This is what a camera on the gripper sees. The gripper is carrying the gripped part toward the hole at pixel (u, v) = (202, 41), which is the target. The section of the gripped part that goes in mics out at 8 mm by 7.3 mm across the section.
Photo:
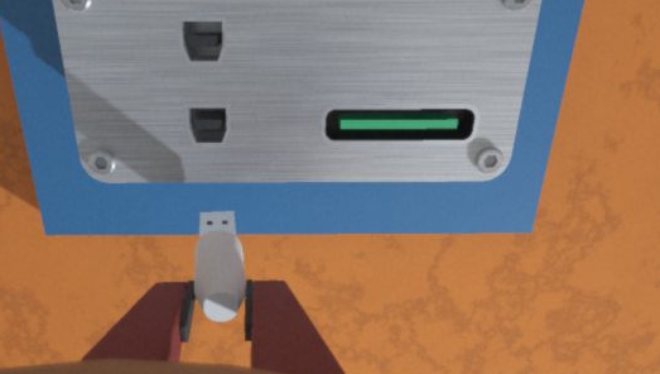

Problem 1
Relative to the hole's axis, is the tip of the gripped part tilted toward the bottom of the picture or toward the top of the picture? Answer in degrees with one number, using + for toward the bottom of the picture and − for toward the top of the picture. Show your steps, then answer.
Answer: Tip at [217, 224]
30 mm back along its center line: [220, 297]
If it were straight, that would be at [203, 282]
The difference has a component of 15.8 px toward the bottom of the picture
At about 4.53 px/mm, that's 15.8 / 4.53 = 3.5 mm
Its rear end leans asin(3.5 / 30) = 7° that way, so its tip points toward the top of the picture
Final answer: -7

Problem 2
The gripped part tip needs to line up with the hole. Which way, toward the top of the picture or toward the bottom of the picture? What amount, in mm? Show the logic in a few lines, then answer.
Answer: Tip at [217, 224], hole at [202, 41]
Gap along the axis ≈ 7.9 mm
Pushed straight in, it lands at [220, 213]
Its miss has a component of 171.2 px toward the bottom of the picture
Scale that way ≈ 4.31 px/mm
Offset = 171.2 / 4.31 = 39.7 mm
Final answer: up, 39.7 mm

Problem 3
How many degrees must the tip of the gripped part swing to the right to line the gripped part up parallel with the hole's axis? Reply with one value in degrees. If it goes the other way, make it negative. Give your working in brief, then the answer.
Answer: Tip at [217, 224]
30 mm back along its center line: [220, 297]
If it were straight, that would be at [203, 282]
The difference has a component of 15.6 px to the right
At about 5.13 px/mm, that's 15.6 / 5.13 = 3.0 mm
Its rear end leans asin(3.0 / 30) = 6° that way, so its tip points to the left
Final answer: 6

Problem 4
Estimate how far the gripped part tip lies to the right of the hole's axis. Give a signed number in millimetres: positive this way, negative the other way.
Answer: 1.9
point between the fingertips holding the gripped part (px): [221, 287]
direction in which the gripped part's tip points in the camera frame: [-0.11, -0.57, 0.81]
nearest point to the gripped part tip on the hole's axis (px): [198, 44]
